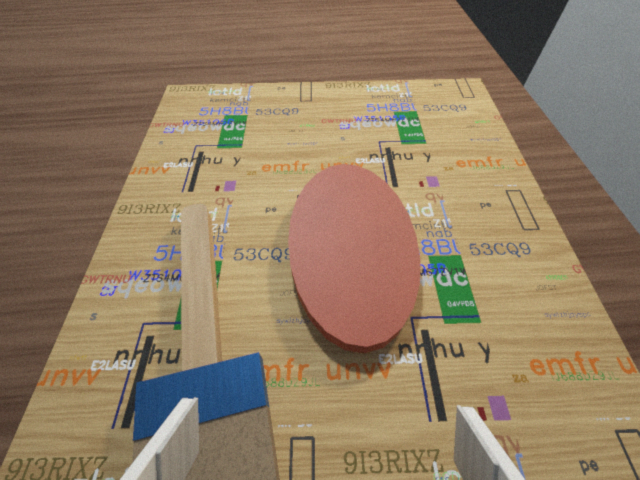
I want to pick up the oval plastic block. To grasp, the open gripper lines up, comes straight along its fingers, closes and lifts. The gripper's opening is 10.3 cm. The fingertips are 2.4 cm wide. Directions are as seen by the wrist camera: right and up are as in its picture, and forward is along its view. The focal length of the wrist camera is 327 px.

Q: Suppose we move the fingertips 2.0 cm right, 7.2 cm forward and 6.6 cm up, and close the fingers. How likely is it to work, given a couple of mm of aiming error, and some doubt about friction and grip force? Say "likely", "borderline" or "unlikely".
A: borderline

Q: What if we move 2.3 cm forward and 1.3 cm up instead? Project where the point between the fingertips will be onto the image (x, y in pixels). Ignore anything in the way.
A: (324, 374)

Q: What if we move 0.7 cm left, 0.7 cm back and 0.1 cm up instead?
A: (306, 437)
